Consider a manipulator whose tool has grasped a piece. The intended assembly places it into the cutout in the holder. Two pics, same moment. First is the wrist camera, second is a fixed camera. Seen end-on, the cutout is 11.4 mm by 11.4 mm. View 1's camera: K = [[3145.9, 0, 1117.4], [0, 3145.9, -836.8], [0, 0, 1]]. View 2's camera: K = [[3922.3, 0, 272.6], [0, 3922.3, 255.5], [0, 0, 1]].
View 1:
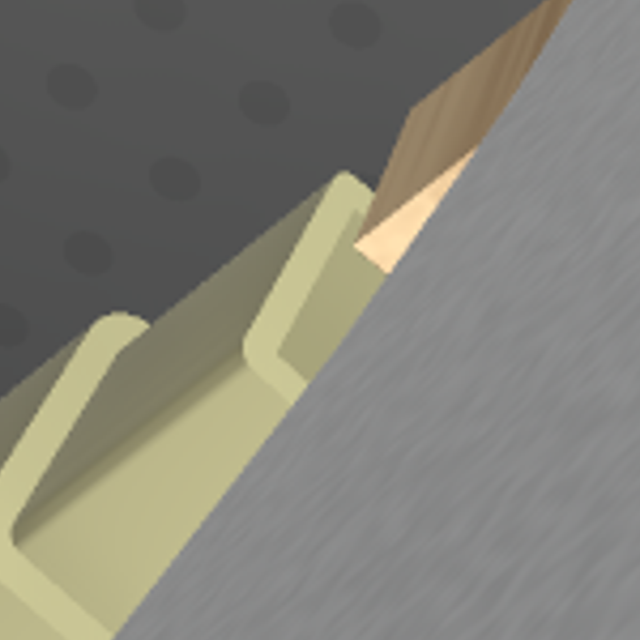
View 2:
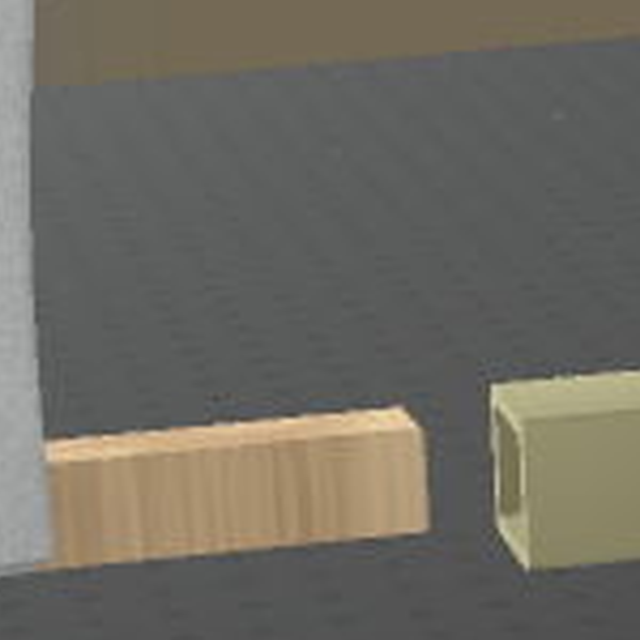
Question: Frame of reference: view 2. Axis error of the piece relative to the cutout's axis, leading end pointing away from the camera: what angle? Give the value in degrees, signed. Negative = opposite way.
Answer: 0

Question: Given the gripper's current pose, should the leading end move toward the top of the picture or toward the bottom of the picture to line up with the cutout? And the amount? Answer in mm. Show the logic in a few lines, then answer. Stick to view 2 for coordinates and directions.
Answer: Leading end at (418, 468), cutout at (509, 476)
Gap along the axis ≈ 9.4 mm
Pushed straight in, it lands at (515, 458)
Its miss has a component of 17.1 px toward the top of the picture
Scale that way ≈ 10.49 px/mm
Offset = 17.1 / 10.49 = 1.6 mm
Final answer: Down, 1.6 mm

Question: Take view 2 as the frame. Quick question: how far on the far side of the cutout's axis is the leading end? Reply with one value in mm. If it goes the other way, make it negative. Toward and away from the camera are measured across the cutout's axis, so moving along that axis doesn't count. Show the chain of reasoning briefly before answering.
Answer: View 2: leading end at (418, 468), cutout at (509, 476)
View 1: leading end at (451, 243), cutout at (396, 352)
Let g be the gap along the axis, d the offset away from view 2's camera, and s the offset downward in view 2
s ≈ -1.6 mm
In view 2 it looks 8.5 mm out along the axis: 0.98 g + 0.18 d = 8.5
In view 1 it looks -2.5 mm across the axis (down is positive): 0.81 d - 0.59 s = -2.5
Solving: g = 9.5 mm, d = -4.3 mm
Final answer: -4.3

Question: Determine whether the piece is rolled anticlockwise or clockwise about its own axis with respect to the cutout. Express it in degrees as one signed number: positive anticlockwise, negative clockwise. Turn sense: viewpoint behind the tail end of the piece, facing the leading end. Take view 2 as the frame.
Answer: 4
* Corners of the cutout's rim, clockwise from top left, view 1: (354, 208), (508, 350), (441, 504), (276, 353)
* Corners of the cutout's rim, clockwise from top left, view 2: (495, 404), (518, 435), (524, 550), (500, 516)
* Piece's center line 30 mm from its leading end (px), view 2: (103, 499)
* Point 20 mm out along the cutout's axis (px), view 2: (303, 496)
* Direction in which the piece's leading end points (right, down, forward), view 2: [0.99, -0.09, 0.13]
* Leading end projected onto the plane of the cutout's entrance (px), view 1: (326, 341)
